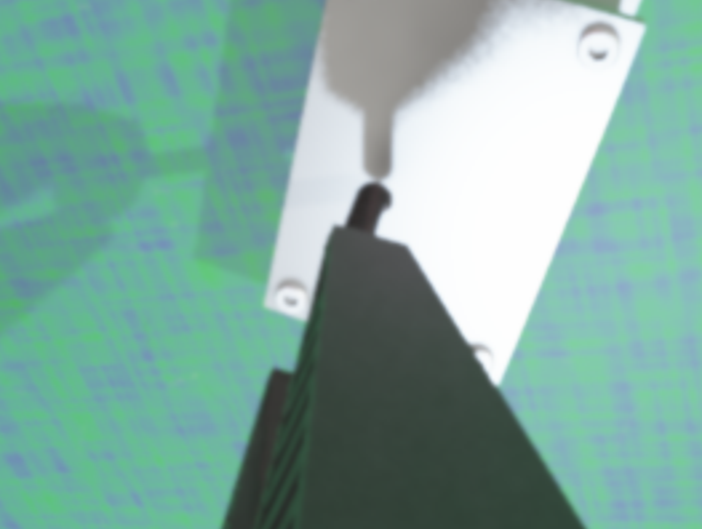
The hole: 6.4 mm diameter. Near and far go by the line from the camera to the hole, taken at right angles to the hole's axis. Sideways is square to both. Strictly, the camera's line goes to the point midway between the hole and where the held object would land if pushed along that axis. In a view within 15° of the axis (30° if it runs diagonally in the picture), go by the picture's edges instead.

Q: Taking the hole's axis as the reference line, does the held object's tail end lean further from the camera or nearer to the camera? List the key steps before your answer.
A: Tip at [372, 195]
10 mm back along its center line: [362, 222]
If it were straight, that would be at [358, 225]
The difference has a component of 4.2 px nearer to the camera
At about 4.67 px/mm, that's 4.2 / 4.67 = 0.9 mm
Its tail end leans asin(0.9 / 10) = 5° that way, so its tip points further from the camera
So: nearer

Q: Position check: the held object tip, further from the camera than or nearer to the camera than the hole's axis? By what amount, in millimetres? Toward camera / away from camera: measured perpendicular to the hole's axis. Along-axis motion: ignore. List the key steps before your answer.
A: Tip at [372, 195], hole at [375, 197]
Gap along the axis ≈ 4.6 mm
Pushed straight in, it lands at [378, 182]
Its miss has a component of 14.7 px nearer to the camera
Scale that way ≈ 4.46 px/mm
Offset = 14.7 / 4.46 = 3.3 mm
So: nearer, 3.3 mm

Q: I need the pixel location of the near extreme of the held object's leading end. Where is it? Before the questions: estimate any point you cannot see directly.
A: [377, 182]
